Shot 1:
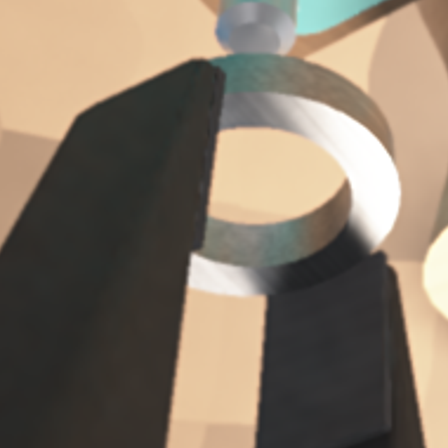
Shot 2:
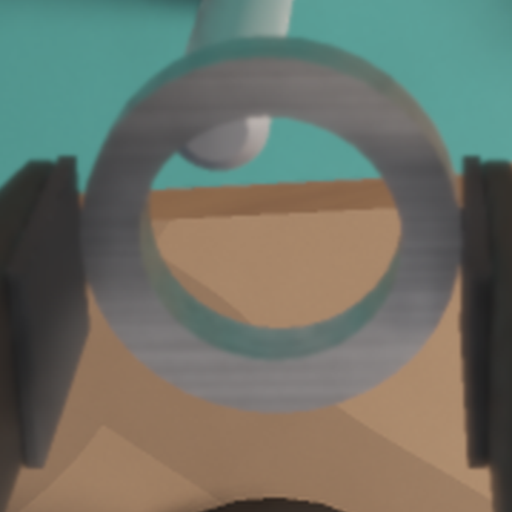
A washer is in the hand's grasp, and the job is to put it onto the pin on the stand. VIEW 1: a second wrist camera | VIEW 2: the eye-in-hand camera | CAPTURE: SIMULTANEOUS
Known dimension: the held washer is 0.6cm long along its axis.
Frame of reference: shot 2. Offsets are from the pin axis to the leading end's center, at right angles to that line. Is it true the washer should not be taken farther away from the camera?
Yes
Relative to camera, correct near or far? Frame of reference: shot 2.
Near
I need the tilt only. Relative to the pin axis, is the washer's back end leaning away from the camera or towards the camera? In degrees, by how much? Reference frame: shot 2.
Towards, 2 deg
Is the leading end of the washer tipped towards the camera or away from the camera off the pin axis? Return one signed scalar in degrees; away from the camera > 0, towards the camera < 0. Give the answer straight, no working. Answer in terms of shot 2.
2
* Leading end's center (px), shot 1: [256, 158]
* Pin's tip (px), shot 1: [254, 42]
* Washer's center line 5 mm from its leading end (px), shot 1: [253, 195]
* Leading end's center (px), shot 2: [276, 213]
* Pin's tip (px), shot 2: [214, 129]
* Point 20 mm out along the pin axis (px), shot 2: [188, 234]
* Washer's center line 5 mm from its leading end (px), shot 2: [271, 238]
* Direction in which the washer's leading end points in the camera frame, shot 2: [0.00, -0.38, 0.92]
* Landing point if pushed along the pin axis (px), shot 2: [284, 159]
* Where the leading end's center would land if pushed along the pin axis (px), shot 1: [262, 85]
